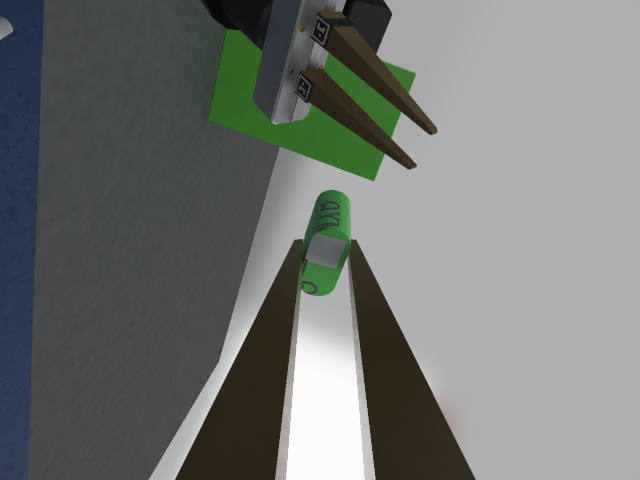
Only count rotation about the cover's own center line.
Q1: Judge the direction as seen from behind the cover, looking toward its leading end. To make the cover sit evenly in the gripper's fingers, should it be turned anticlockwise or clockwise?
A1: anticlockwise
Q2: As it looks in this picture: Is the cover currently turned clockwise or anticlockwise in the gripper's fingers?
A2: clockwise
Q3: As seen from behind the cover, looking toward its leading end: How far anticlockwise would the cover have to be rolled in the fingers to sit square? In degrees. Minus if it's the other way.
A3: 16
